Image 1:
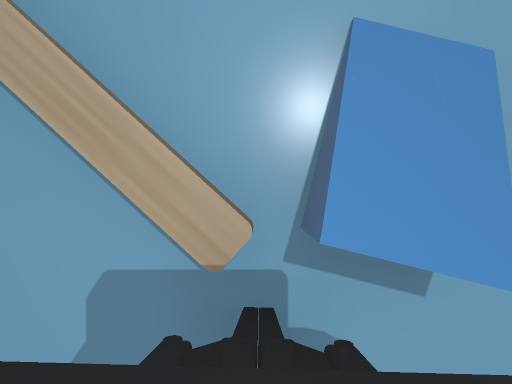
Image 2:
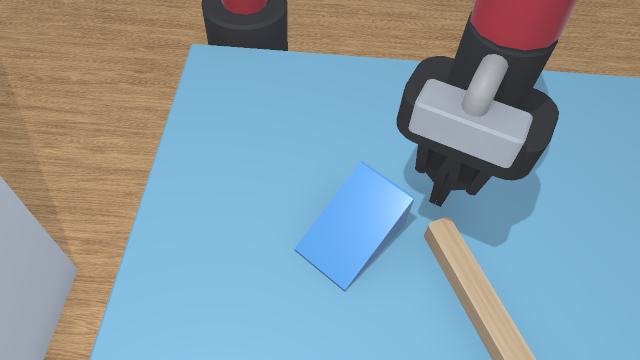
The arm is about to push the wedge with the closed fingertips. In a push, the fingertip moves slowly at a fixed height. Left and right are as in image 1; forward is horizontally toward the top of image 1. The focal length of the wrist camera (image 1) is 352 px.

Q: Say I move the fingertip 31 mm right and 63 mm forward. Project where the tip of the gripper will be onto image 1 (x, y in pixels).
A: (350, 150)

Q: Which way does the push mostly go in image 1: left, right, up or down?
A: up

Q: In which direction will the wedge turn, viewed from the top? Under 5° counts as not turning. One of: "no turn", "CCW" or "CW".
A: CW
